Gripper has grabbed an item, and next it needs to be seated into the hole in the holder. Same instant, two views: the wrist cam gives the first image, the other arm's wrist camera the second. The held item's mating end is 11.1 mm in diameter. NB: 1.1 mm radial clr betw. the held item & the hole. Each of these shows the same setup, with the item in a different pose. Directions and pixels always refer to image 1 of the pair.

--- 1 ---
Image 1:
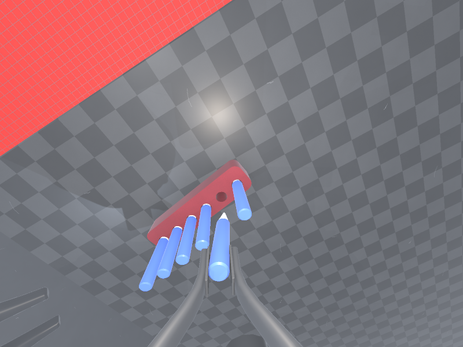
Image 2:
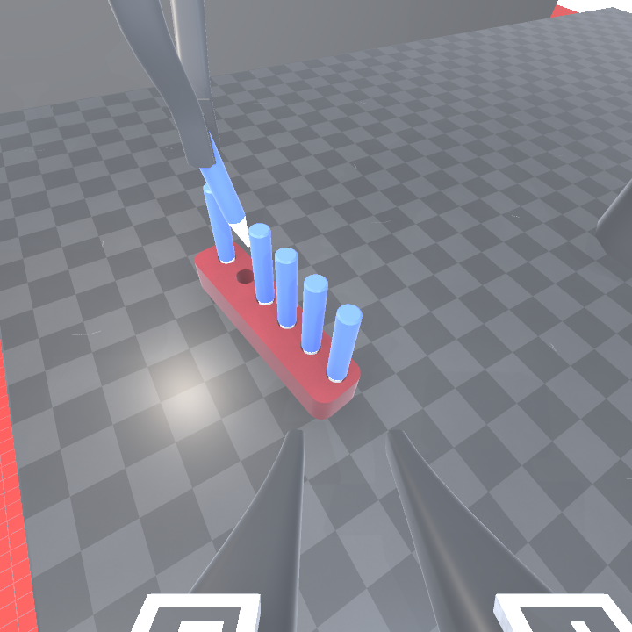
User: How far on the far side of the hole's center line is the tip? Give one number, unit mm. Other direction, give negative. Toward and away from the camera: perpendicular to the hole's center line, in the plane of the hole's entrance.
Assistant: 4.5
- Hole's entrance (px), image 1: (221, 196)

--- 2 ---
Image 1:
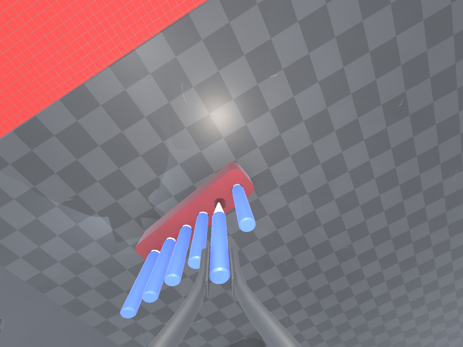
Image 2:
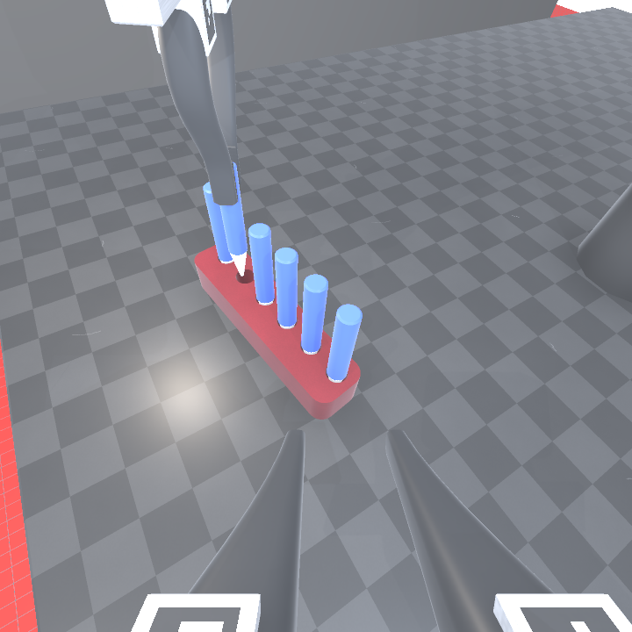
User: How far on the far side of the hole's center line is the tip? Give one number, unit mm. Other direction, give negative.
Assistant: -1.9
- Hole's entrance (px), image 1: (220, 203)
